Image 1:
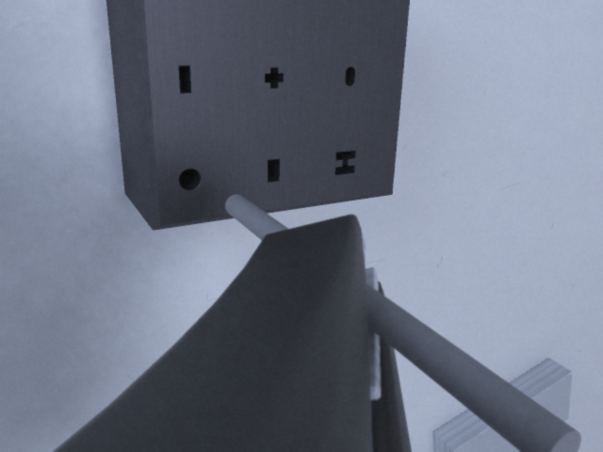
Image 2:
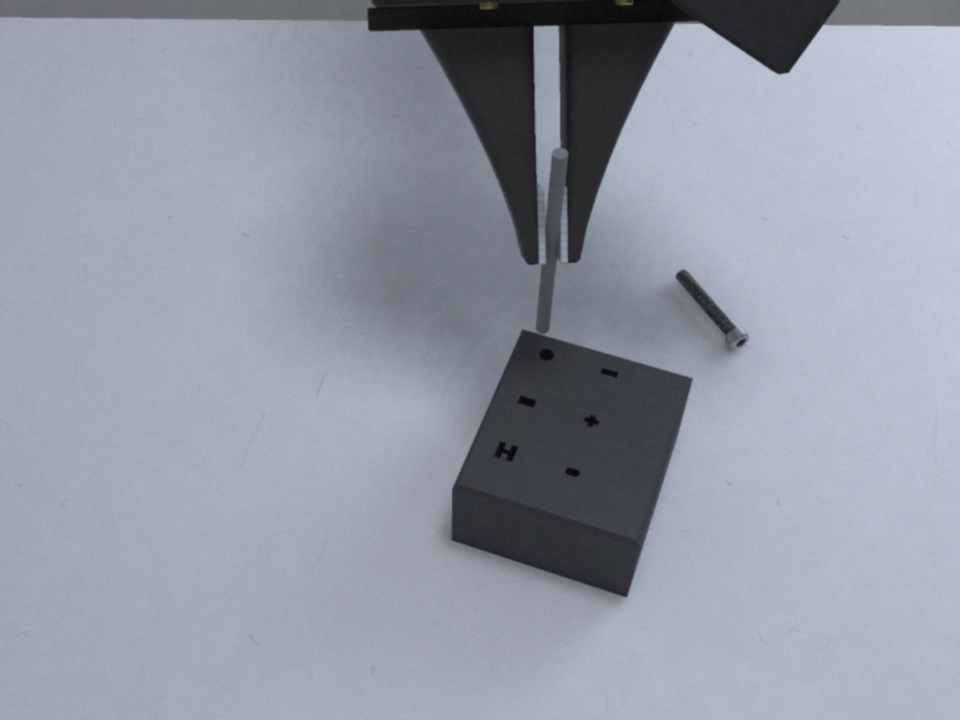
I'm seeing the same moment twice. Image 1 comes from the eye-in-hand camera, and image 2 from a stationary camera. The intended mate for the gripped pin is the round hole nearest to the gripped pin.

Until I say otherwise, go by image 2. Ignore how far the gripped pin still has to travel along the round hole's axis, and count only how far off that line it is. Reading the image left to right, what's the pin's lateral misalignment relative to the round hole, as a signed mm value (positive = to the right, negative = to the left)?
-2 mm
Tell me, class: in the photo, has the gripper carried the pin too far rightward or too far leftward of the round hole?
It has carried it too far leftward.
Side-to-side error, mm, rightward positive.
-2 mm
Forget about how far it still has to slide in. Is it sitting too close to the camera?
Yes
